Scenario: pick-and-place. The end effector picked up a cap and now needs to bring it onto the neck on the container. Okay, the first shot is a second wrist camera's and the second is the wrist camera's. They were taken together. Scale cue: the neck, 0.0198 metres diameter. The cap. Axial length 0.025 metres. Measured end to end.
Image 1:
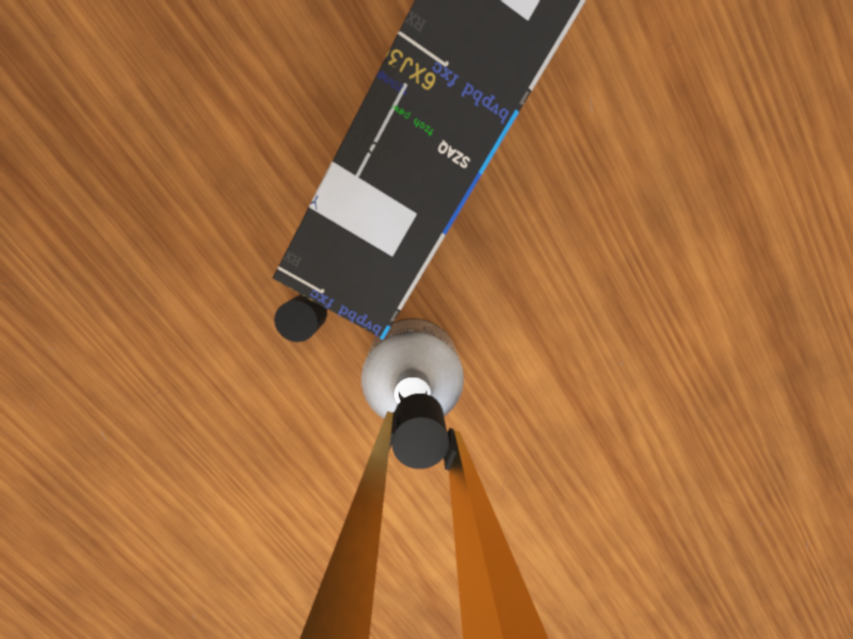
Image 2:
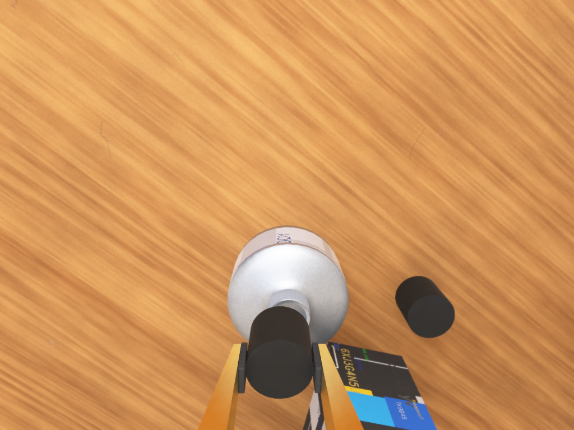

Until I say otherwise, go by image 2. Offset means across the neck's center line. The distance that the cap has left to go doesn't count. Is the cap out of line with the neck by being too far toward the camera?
Yes

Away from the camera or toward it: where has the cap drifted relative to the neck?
Toward it

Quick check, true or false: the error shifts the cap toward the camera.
True

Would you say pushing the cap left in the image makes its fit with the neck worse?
Yes

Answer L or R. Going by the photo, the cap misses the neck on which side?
L

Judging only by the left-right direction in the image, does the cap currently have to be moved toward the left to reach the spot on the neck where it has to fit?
No
